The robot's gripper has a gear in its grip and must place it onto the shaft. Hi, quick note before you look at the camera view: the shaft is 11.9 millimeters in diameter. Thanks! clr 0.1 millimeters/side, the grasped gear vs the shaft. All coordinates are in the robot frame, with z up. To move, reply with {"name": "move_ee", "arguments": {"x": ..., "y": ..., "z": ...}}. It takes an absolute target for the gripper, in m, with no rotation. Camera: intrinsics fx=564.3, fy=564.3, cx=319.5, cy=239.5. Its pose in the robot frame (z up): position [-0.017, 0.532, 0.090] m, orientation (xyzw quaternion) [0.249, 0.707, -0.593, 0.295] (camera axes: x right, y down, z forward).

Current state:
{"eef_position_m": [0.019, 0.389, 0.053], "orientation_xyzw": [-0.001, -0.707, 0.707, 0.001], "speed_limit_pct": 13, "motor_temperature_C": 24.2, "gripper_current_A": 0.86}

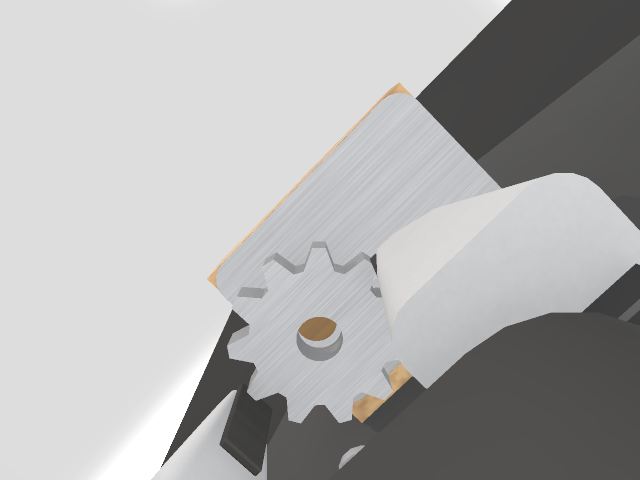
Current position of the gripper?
[0.019, 0.389, 0.053]
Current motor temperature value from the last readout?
24.2 C
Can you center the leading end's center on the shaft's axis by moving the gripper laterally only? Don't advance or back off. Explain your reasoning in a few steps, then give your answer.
Now at [0.019, 0.389, 0.053]
Move by [0.001, 0.000, 0.001]
x: 0.019 + 0.001 = 0.020
y: 0.389 + 0.000 = 0.389
z: 0.053 + 0.001 = 0.054
Answer: {"name": "move_ee", "arguments": {"x": 0.020, "y": 0.389, "z": 0.054}}
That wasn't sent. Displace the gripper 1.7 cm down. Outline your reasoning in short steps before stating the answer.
Now at [0.019, 0.389, 0.053]
Move by [0.000, 0.000, -0.017]
x: 0.019 + 0.000 = 0.019
y: 0.389 + 0.000 = 0.389
z: 0.053 - 0.017 = 0.036
Answer: {"name": "move_ee", "arguments": {"x": 0.019, "y": 0.389, "z": 0.036}}
